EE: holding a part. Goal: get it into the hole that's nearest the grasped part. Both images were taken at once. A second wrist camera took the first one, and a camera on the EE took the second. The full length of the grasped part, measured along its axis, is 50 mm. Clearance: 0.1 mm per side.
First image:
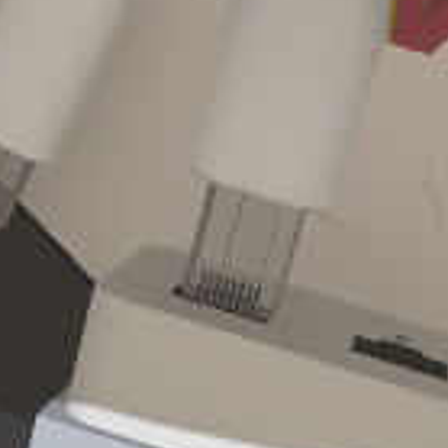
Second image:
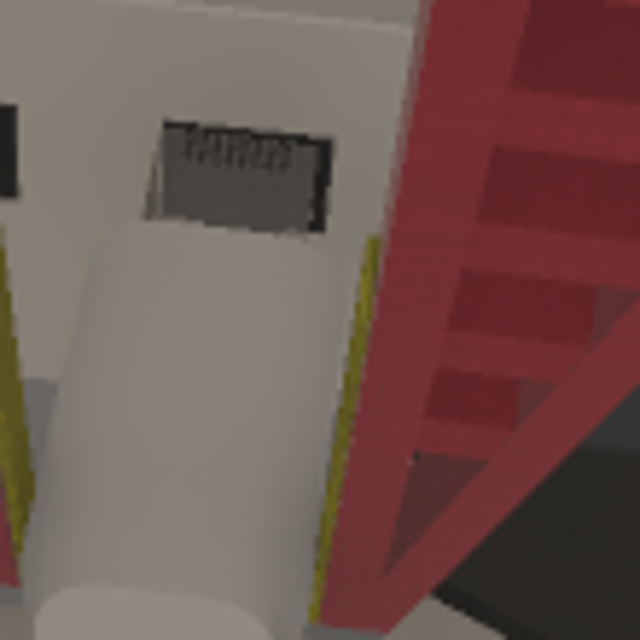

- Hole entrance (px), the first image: (223, 302)
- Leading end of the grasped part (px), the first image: (229, 302)
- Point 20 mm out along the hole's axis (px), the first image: (266, 149)
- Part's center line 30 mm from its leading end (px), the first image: (294, 68)
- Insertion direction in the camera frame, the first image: [-0.28, 0.91, 0.30]
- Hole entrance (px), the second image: (246, 178)
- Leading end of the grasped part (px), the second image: (236, 177)
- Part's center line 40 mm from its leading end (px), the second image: (172, 544)
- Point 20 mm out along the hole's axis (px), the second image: (217, 348)
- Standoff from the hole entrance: 0.1 mm
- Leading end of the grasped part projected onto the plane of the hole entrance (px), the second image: (236, 176)
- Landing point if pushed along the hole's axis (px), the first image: (228, 304)
